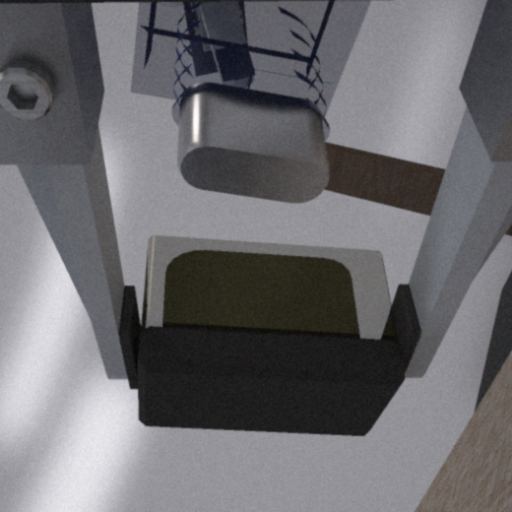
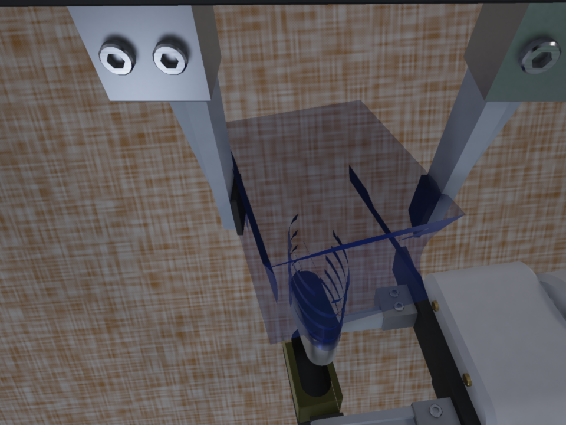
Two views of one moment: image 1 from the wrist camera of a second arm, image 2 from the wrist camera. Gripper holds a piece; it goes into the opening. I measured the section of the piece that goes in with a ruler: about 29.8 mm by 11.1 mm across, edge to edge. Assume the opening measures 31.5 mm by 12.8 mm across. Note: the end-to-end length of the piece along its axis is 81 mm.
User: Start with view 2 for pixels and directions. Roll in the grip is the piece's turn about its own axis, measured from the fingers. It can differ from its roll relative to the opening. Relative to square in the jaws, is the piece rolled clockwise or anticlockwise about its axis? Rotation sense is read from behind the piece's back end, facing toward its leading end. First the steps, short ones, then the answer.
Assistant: Across its leading end, its midline runs from [299, 334] to [325, 326]
Square in the fingers, that would run from [298, 330] to [326, 330]
So it's rolled about 19° anticlockwise
So: anticlockwise
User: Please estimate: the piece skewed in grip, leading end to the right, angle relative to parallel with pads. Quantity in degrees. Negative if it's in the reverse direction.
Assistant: 0
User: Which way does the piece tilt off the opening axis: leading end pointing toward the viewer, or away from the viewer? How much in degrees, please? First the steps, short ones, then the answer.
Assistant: If it were straight, the piece would be seen about 29° from end-on
It's seen about 29° from end-on
Its back end leans 29 - 29 = 0°
So: 0 degrees
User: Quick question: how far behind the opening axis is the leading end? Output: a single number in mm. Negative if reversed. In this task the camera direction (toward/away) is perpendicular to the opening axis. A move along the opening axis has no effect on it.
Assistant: +0.1
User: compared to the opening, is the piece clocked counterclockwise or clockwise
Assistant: counterclockwise
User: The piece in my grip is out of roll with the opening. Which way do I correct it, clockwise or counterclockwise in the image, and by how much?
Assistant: Clockwise, by 6°.
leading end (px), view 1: [254, 176]
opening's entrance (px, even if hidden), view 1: [258, 279]
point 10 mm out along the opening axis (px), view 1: [256, 235]
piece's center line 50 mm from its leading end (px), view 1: [247, 29]
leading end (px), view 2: [312, 330]
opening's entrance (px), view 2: [310, 359]
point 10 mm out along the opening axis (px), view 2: [311, 348]
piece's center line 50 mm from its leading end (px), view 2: [317, 245]
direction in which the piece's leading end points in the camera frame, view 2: [0.02, 0.72, 0.69]
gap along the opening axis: 25.3 mm
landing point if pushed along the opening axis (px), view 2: [310, 359]
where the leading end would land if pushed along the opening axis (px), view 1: [258, 279]
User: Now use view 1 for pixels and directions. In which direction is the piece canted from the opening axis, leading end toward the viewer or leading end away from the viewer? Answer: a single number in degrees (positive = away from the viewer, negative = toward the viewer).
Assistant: 0
